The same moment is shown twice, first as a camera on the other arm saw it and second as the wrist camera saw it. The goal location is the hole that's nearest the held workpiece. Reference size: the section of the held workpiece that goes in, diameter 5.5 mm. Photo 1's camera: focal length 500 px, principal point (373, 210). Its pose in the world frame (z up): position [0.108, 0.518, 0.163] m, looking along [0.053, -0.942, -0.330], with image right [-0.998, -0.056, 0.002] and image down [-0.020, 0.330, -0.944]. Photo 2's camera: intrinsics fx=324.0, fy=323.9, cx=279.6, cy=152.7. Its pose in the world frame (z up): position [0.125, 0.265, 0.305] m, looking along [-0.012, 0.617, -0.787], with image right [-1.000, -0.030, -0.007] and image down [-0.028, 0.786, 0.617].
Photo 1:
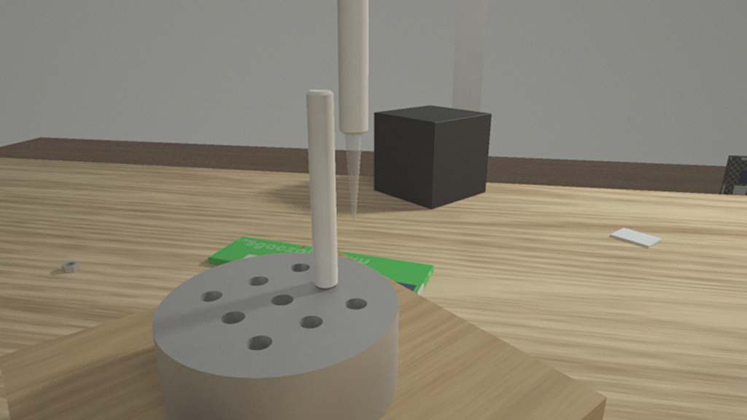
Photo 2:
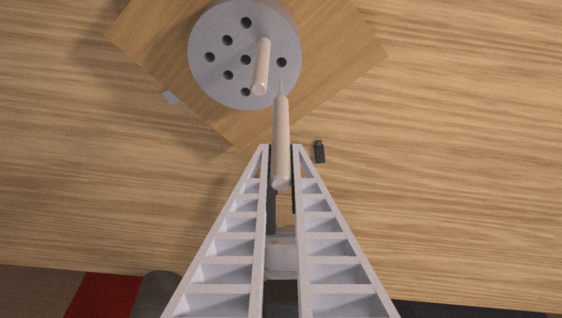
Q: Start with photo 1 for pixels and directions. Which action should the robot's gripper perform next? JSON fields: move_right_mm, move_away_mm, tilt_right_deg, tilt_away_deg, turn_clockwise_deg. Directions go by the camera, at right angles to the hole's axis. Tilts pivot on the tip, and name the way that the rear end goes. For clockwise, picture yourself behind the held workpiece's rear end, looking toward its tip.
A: {"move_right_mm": 0.4, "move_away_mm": -0.6, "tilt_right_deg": 0, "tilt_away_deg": -1, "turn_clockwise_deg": 0}
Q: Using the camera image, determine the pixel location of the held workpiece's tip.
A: (353, 219)
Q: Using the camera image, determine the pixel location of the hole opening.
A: (355, 303)
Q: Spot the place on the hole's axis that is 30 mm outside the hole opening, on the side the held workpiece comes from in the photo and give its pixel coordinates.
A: (355, 225)
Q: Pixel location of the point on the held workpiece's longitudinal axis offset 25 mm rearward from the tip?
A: (353, 145)
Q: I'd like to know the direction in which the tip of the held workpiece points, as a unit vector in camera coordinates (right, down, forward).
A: [-0.01, 0.95, 0.32]
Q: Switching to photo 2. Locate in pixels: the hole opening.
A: (281, 62)
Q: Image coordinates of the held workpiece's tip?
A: (280, 80)
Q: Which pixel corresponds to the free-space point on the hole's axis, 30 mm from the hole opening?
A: (281, 80)
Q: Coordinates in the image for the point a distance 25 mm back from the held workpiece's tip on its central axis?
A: (280, 98)
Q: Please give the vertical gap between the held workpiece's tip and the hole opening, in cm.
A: 3.18
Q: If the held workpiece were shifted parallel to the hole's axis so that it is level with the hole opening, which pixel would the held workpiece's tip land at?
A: (280, 61)
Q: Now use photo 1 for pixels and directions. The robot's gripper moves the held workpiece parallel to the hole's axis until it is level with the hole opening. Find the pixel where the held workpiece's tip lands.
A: (354, 303)
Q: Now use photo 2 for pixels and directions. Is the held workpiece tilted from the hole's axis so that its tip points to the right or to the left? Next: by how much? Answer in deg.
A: 0 degrees
